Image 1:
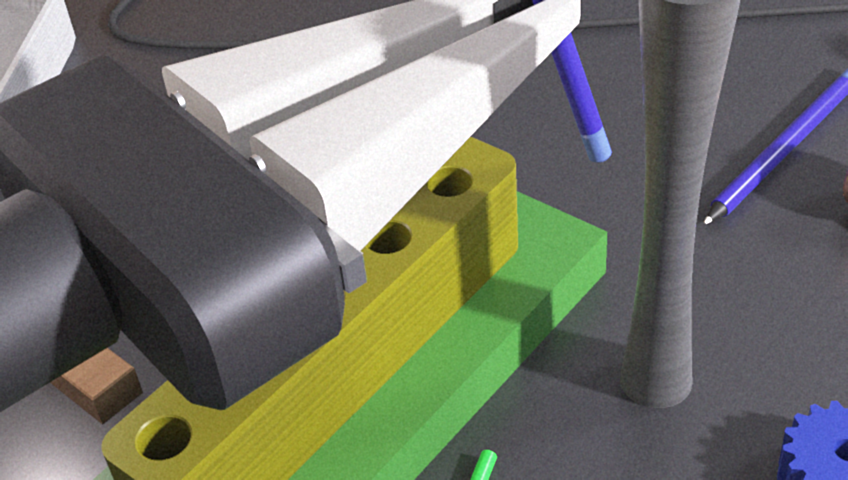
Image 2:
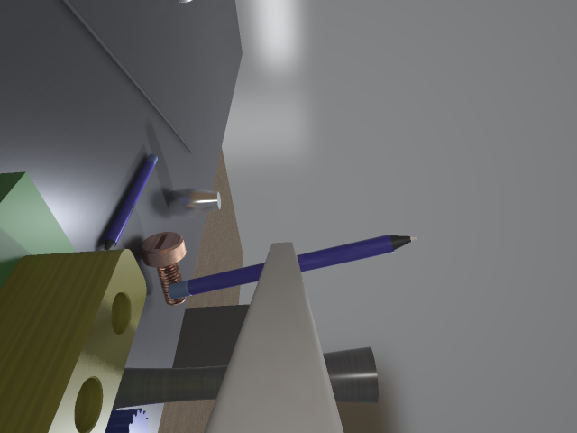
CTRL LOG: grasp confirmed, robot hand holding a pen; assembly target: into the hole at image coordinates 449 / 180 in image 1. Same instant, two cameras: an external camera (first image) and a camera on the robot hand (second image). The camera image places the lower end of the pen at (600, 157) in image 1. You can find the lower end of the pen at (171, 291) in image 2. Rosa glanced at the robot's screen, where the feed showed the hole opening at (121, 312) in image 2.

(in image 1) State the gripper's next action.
Tilt the pen's tail end 17 degrees right and 7 degrees closer to the camera, pivoting on its leading end. Move the pen 46.0 mm left and 7.9 mm closer to the camera. Then push it straight in.
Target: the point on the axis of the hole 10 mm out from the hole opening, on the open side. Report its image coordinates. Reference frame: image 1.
(447, 155)
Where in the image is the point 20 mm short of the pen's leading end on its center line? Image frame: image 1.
(582, 103)
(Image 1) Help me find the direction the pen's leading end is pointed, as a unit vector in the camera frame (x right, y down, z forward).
[0.36, 0.76, 0.54]
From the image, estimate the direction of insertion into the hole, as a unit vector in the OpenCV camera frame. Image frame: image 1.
[0.07, 0.72, 0.69]
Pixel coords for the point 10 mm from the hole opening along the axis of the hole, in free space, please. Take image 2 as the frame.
(151, 311)
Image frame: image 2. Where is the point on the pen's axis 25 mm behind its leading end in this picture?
(219, 281)
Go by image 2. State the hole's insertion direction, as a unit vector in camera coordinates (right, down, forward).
[-1.00, 0.06, 0.03]
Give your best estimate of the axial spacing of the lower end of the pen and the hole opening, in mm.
1.0
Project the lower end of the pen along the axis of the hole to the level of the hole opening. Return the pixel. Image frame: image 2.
(169, 291)
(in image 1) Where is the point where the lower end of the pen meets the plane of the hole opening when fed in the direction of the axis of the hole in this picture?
(600, 160)
